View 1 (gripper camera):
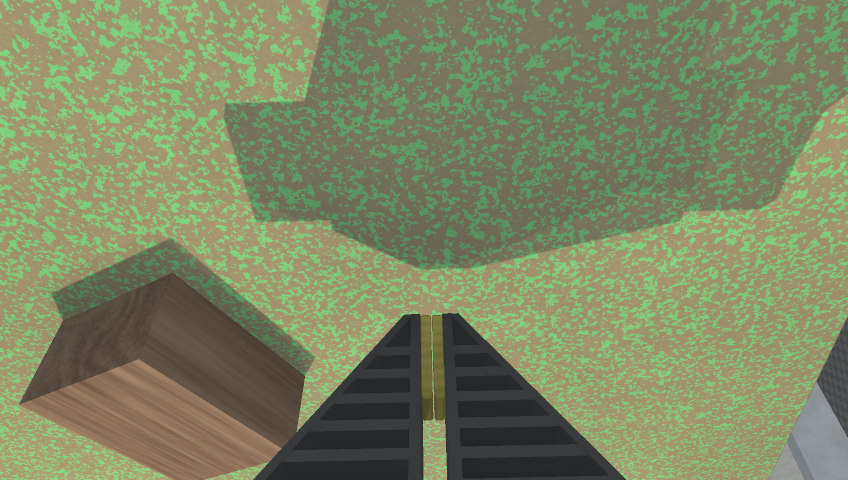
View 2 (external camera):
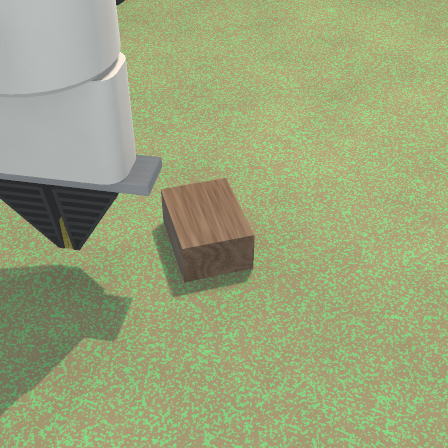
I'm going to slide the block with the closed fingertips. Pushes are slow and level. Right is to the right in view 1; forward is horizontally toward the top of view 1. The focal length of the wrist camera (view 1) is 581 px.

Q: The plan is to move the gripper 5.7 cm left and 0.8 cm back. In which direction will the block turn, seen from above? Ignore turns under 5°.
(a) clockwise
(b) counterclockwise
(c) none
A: b

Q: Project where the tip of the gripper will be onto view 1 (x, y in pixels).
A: [161, 352]

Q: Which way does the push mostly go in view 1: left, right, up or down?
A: left

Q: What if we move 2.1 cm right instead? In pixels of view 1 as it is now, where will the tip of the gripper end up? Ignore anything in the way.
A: [533, 326]

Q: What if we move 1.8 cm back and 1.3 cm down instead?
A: [430, 328]
